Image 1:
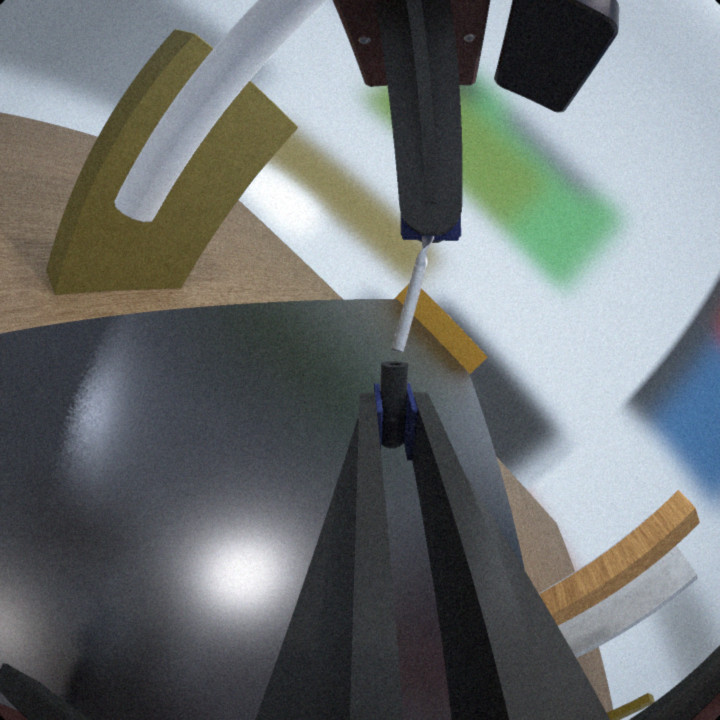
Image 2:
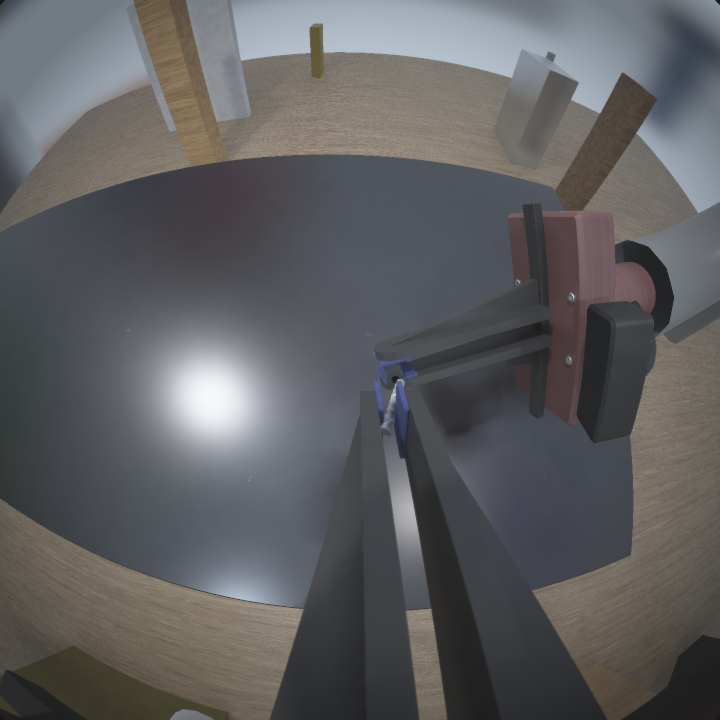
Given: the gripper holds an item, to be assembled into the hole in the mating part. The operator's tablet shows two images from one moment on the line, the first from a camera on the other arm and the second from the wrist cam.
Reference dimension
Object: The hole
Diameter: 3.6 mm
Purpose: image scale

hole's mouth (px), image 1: (394, 363)
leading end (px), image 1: (397, 351)
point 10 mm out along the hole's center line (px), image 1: (395, 326)
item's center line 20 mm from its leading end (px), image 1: (416, 279)
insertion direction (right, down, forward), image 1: [-0.01, 0.98, 0.21]
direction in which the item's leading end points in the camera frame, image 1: [-0.28, 0.96, 0.04]
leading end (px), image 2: (400, 382)
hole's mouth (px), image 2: (395, 379)
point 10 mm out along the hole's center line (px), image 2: (398, 391)
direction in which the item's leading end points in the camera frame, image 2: [0.19, -0.16, 0.97]
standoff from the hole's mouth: 3.8 mm
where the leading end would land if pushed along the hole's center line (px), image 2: (399, 378)
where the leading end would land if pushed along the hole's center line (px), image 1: (396, 365)
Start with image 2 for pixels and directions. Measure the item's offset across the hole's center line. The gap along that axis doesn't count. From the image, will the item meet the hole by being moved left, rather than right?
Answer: Yes
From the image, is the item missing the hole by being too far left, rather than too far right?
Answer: No
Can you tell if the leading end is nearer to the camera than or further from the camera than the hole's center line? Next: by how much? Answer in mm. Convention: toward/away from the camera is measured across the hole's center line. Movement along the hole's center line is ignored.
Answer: nearer, 0.2 mm
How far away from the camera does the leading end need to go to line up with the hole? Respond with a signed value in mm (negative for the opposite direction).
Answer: 0.2
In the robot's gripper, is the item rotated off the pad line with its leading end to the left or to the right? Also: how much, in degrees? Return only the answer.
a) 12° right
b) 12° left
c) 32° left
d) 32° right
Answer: a
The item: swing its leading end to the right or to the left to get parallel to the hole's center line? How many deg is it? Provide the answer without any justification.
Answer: left, 8°
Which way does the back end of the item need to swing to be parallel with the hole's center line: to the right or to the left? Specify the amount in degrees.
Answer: right, 8°
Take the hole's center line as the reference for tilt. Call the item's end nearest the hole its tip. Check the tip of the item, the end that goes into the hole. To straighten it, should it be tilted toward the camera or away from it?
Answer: Toward the camera
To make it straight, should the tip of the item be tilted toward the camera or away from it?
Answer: The tip should be tilted 16° toward the camera.
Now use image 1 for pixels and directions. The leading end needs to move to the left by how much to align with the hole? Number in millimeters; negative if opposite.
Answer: 0.5
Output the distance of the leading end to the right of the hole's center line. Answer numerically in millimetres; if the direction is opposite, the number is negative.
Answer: 0.5
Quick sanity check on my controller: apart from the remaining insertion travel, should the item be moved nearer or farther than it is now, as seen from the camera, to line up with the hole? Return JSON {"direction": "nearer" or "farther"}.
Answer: {"direction": "farther"}
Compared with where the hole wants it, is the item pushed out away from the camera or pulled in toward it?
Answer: Pulled in
